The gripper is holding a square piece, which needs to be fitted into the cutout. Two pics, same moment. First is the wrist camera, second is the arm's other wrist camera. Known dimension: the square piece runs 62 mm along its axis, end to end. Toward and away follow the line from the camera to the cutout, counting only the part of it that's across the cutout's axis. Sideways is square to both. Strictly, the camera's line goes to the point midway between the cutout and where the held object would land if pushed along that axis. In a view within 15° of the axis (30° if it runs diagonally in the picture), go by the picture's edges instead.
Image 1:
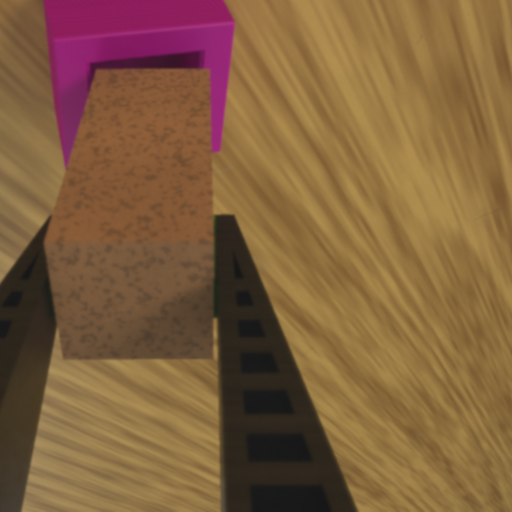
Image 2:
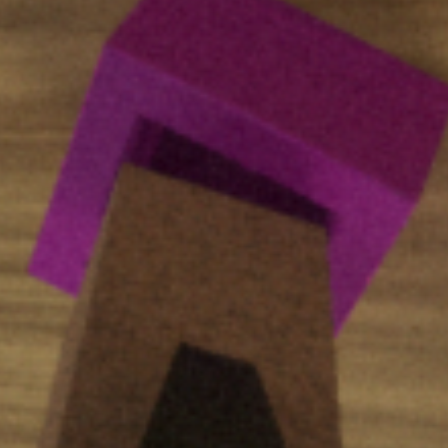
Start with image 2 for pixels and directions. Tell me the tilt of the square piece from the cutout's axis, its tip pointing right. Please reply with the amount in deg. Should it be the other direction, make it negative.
-11
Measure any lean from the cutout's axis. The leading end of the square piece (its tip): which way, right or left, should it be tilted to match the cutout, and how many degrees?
Right, 11°
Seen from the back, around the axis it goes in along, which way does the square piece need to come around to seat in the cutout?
Clockwise
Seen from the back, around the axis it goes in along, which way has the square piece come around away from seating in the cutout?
Counterclockwise
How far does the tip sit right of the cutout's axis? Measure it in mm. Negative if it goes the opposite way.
1.1
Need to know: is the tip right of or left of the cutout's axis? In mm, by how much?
1.1 mm right
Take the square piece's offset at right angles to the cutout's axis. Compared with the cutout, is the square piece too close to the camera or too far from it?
Too far
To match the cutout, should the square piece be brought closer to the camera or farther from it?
Closer
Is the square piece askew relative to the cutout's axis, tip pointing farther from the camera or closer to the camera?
Farther
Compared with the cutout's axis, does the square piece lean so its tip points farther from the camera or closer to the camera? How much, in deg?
17 degrees farther
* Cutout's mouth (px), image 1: [146, 102]
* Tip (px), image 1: [155, 118]
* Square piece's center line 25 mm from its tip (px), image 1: [148, 177]
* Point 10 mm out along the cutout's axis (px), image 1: [154, 129]
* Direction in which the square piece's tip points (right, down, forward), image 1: [0.00, -0.53, 0.85]
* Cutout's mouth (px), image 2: [204, 241]
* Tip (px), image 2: [191, 283]
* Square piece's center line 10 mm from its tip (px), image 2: [186, 325]
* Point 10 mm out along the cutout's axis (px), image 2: [178, 288]
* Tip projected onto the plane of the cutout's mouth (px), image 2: [210, 248]
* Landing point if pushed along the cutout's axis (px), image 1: [148, 99]
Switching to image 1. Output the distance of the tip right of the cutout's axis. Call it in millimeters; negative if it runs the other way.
0.9
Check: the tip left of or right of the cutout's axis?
Right
